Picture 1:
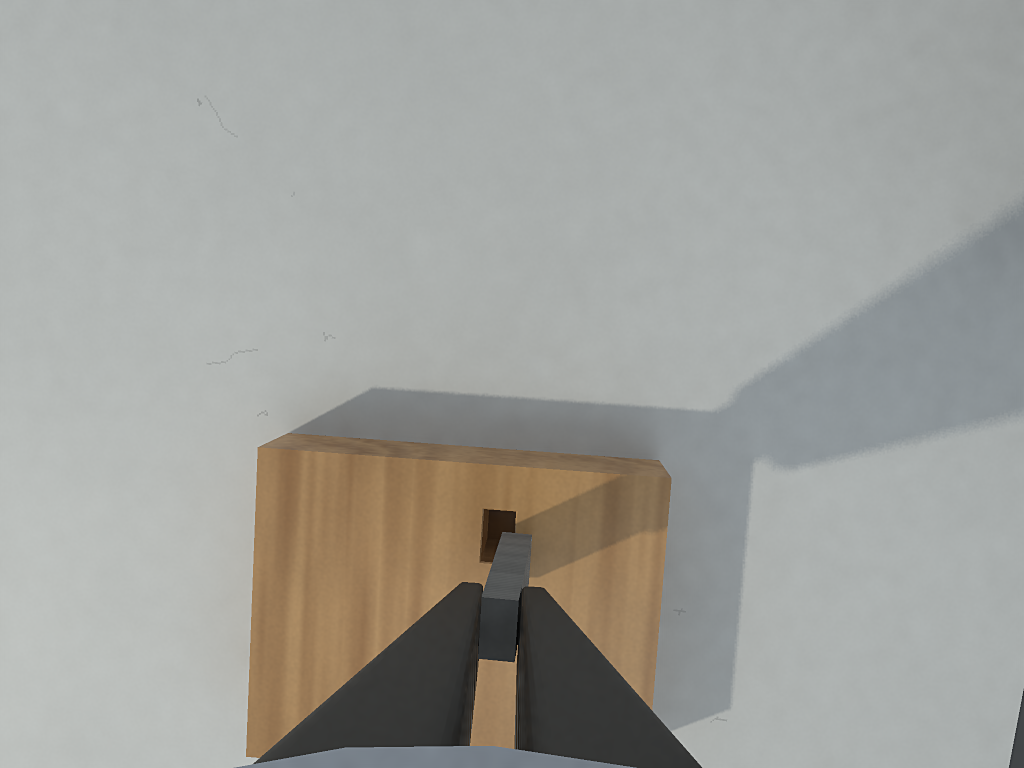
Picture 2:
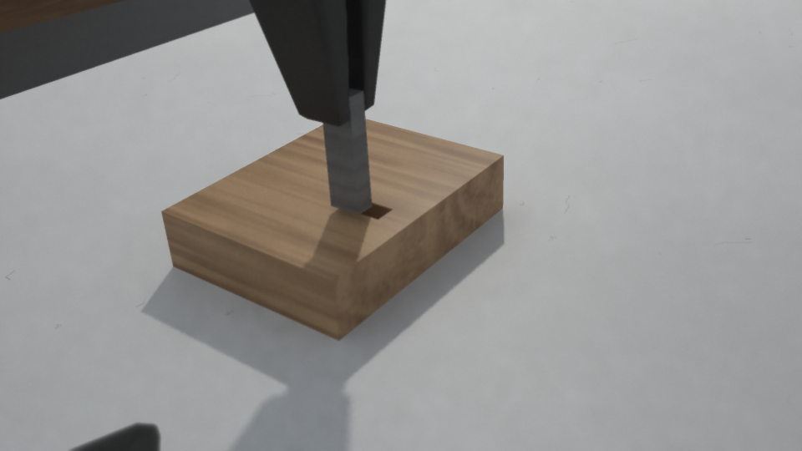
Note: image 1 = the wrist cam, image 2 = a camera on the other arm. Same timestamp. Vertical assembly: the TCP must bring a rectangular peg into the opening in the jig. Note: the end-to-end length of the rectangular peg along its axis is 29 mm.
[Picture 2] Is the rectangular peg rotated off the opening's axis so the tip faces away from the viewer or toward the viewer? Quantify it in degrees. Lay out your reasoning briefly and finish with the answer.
If it were straight, the rectangular peg would be seen about 61° from end-on
It's seen about 64° from end-on
Its rear end leans 64 - 61 = 3° away from the viewer, so its tip points toward the viewer
Answer: 3° toward
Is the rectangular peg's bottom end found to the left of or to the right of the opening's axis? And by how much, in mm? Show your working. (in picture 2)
Tip at (351, 206), opening at (370, 209)
Gap along the axis ≈ 1.4 mm
Pushed straight in, it lands at (351, 211)
Its miss has a component of 18.2 px to the left
Scale that way ≈ 4.15 px/mm
Offset = 18.2 / 4.15 = 4.4 mm
Answer: 4.4 mm left
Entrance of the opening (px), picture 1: (498, 536)
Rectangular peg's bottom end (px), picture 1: (515, 558)
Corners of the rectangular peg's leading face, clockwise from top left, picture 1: (502, 531), (532, 534), (528, 584), (499, 581)
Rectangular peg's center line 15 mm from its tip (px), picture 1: (507, 591)
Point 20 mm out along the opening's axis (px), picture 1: (489, 574)
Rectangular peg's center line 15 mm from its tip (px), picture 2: (346, 148)
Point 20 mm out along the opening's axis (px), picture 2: (364, 133)
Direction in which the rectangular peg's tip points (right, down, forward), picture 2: [0.05, 0.88, 0.47]
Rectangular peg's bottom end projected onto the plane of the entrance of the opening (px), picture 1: (516, 555)
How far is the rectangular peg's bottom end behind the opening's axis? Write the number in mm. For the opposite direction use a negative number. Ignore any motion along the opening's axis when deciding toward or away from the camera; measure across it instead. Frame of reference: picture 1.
2.6
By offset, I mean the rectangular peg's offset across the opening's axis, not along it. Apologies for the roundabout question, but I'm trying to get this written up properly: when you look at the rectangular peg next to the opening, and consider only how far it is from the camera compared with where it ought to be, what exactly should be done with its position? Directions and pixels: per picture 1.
Move it closer to the camera
